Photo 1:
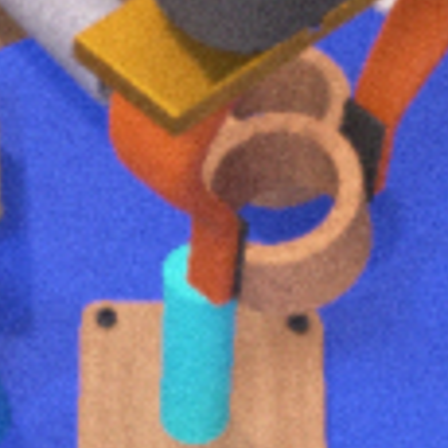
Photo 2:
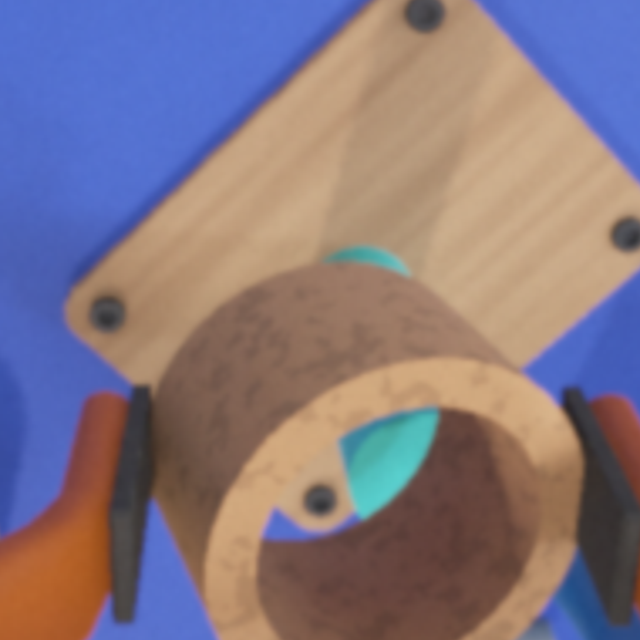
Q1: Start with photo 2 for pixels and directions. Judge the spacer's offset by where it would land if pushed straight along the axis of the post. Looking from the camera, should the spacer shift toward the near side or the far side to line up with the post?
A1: Far side

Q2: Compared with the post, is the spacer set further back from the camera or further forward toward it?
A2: Further forward

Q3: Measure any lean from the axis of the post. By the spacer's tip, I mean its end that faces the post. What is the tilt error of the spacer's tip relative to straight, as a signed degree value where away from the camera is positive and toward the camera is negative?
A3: -5.7°

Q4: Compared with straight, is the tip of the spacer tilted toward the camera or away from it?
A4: The tip is tilted 5.7° toward the camera.

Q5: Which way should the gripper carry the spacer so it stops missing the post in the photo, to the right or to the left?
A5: It should carry it to the right.

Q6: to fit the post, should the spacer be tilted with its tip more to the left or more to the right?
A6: right

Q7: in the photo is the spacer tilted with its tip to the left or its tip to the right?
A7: left

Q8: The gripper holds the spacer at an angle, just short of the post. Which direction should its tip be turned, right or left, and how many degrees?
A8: Right, 13.6 degrees
